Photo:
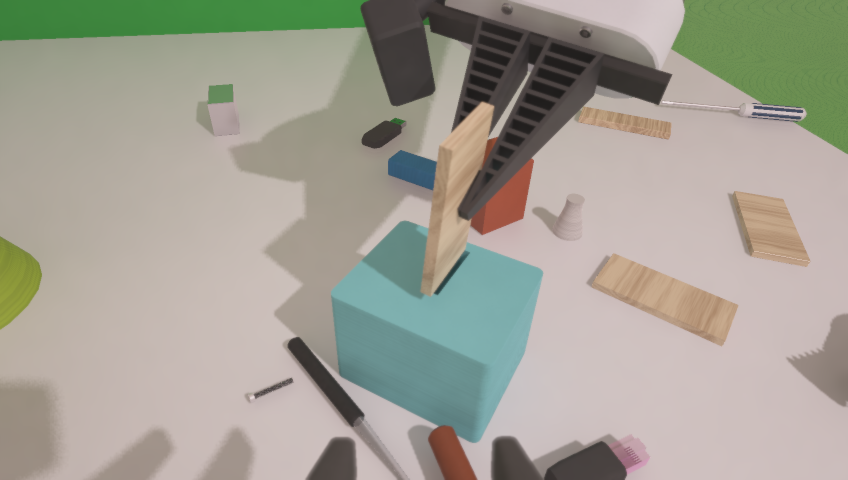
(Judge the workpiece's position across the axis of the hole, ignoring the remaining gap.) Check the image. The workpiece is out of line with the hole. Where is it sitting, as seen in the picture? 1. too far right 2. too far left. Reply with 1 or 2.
2

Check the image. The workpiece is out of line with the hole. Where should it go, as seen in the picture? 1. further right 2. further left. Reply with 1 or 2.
1

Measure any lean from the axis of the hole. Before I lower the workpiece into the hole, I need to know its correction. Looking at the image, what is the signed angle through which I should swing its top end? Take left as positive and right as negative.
4°

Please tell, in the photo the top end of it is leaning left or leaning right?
right

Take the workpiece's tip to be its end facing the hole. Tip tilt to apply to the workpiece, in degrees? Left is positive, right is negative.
-4°

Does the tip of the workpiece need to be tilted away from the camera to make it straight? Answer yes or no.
no

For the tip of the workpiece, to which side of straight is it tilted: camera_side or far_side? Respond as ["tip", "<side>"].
["tip", "far_side"]

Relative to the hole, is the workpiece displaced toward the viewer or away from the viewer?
Toward the viewer

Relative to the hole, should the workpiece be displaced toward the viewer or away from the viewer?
Away from the viewer
